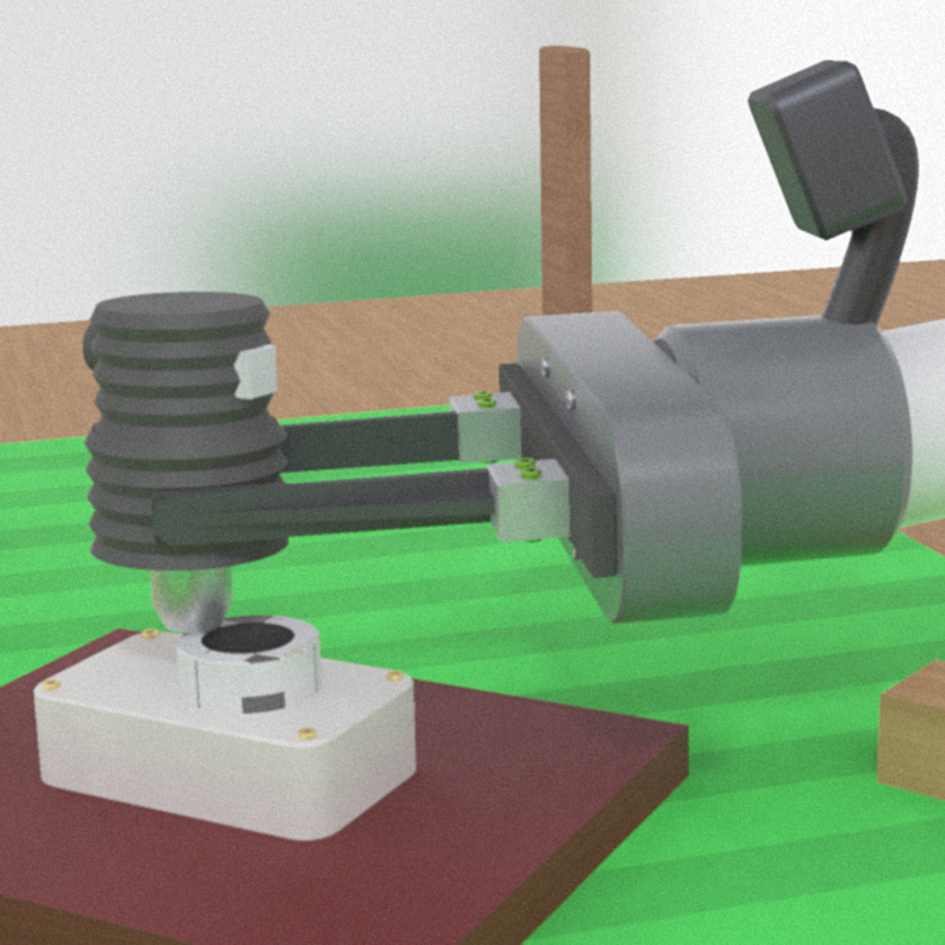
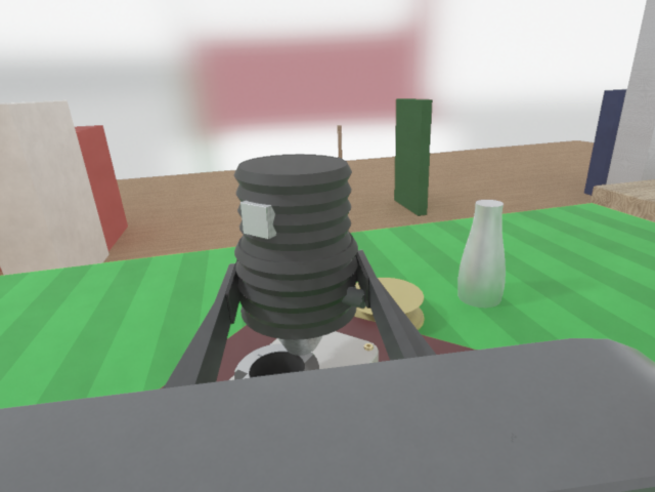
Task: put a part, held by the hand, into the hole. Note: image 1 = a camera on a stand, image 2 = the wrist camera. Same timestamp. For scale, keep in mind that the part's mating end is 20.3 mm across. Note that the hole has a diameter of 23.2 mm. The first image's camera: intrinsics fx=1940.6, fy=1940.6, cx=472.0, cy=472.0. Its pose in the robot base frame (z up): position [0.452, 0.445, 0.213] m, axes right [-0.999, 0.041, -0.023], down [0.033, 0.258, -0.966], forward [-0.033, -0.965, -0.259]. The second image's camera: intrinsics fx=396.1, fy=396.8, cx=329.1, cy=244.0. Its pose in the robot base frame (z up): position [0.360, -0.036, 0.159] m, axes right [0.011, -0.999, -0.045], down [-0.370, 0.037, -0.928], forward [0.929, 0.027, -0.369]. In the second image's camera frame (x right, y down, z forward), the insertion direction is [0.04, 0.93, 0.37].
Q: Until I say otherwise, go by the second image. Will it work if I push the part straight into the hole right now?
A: No. Move the part 11.2 mm left and 12.4 mm to the near side. Then slide it straight in.
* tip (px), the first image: [193, 624]
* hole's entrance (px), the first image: [247, 637]
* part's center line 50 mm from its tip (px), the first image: [185, 428]
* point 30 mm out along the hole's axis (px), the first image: [241, 520]
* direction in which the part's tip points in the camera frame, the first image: [0.01, 0.97, 0.22]
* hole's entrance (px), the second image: [277, 368]
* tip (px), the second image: [301, 345]
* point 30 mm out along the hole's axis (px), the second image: [269, 305]
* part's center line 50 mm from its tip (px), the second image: [296, 241]
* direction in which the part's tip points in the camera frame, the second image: [0.01, 0.92, 0.38]
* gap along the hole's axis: 0.9 mm
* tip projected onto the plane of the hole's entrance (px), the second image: [301, 347]
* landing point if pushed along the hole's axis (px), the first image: [193, 627]

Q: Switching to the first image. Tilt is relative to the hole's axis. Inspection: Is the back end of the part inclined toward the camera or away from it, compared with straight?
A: The back end is inclined 2.0° away from the camera.
